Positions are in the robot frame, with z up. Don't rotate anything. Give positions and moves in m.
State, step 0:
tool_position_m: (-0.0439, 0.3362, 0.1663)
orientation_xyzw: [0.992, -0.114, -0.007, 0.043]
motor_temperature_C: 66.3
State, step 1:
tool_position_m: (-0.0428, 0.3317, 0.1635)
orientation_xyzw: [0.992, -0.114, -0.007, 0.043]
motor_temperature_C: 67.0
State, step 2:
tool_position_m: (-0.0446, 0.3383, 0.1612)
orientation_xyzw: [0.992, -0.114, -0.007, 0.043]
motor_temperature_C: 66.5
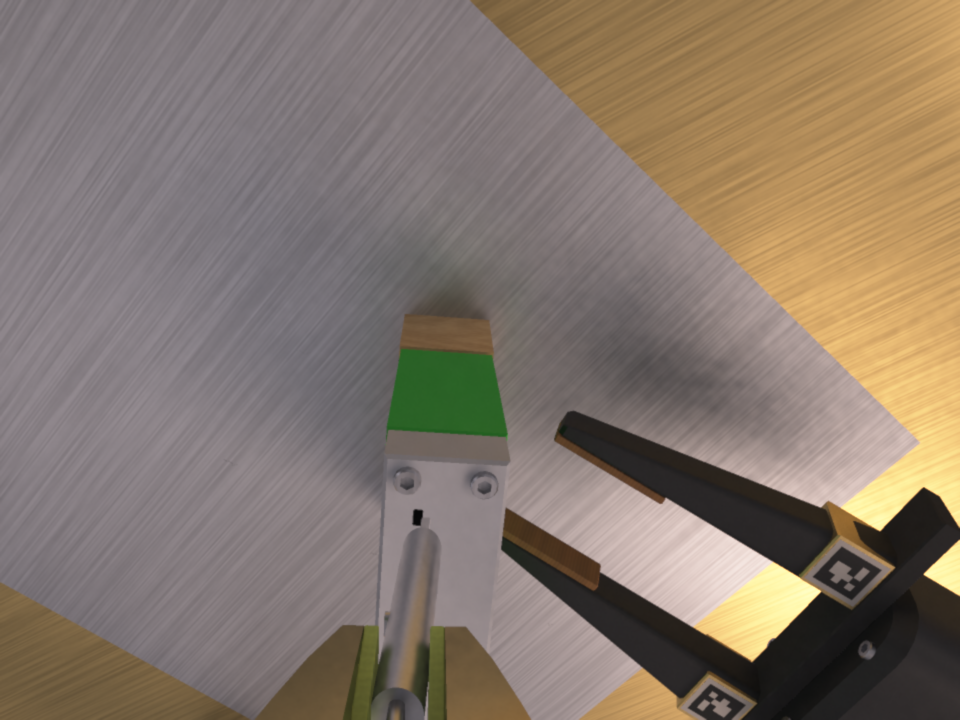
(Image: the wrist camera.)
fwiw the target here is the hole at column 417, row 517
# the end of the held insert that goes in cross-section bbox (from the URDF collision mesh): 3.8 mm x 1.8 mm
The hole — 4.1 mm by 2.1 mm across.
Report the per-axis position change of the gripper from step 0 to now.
(-0.0007, 0.0021, -0.0051)
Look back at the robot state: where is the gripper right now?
(-0.0446, 0.3383, 0.1612)
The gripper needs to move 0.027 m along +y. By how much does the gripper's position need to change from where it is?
(0.0000, 0.0270, 0.0000)
